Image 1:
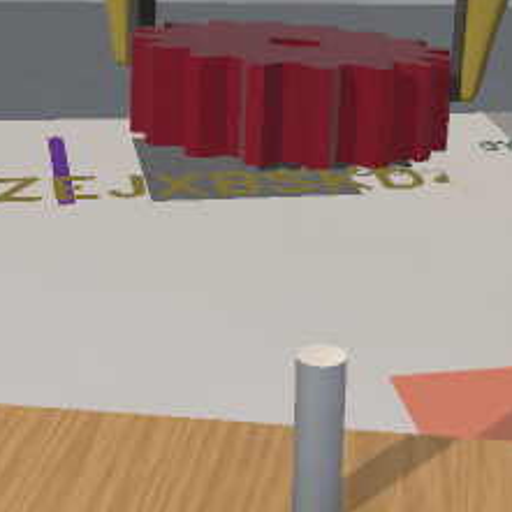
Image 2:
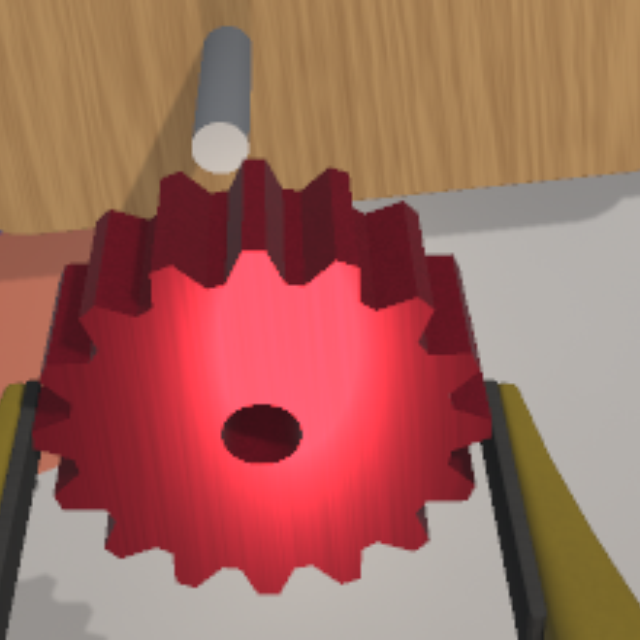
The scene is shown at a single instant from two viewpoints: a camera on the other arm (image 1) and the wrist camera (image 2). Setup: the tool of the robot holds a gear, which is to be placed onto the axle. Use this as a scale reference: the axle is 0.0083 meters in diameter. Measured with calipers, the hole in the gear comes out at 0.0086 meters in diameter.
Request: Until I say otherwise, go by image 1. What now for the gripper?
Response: Tilt the gear's back end 6.3° to the near side, pivoting on its leading end. Shift the gear 6 mm right and 3 mm to the near side. Then guide it straight on.
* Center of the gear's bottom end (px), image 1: (291, 134)
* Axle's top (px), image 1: (321, 355)
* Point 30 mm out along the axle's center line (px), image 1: (327, 182)
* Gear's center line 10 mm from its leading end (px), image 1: (294, 70)
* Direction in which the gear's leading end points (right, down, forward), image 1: [-0.09, 0.95, 0.29]
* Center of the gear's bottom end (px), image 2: (261, 329)
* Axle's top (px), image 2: (220, 148)
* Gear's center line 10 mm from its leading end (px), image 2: (261, 401)
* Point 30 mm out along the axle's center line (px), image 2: (209, 283)
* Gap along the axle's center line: 37 mm
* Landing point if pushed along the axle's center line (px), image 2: (264, 156)
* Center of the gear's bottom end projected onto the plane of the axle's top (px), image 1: (285, 347)
